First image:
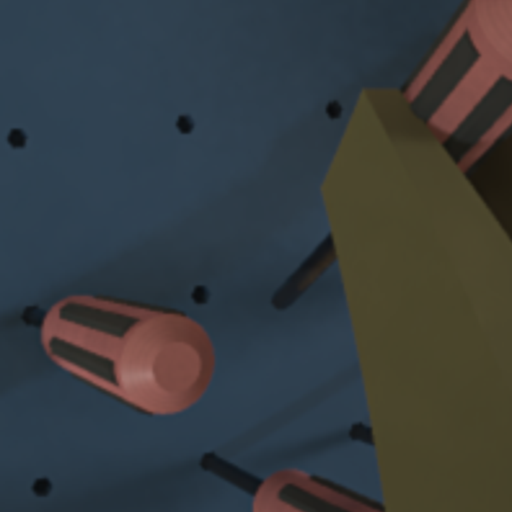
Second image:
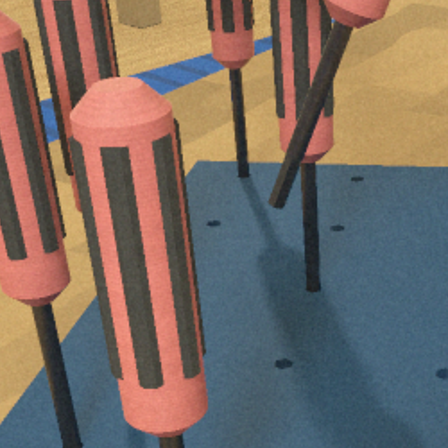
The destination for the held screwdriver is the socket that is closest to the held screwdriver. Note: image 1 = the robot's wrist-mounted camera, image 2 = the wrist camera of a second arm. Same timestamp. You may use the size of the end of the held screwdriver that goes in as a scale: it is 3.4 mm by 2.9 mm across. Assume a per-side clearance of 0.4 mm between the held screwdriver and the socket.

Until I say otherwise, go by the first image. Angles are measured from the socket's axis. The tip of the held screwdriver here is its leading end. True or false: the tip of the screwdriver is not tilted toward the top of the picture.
True
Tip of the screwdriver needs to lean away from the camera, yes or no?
No
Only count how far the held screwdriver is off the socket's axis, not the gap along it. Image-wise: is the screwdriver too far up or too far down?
Too far up
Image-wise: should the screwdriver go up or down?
Down
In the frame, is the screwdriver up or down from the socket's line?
It's up from the line in the frame.
